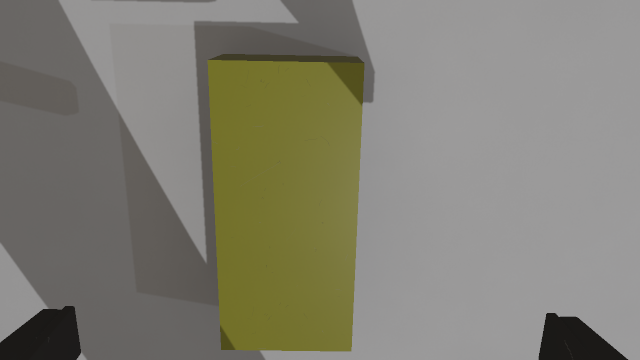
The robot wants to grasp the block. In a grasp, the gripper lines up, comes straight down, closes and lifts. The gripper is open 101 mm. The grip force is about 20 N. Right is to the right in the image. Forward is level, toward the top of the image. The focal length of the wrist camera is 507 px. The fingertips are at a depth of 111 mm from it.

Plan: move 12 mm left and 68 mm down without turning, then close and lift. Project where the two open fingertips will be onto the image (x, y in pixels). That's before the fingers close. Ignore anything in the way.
[131, 214] and [423, 218]

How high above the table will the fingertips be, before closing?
35 mm

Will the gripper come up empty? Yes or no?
Yes
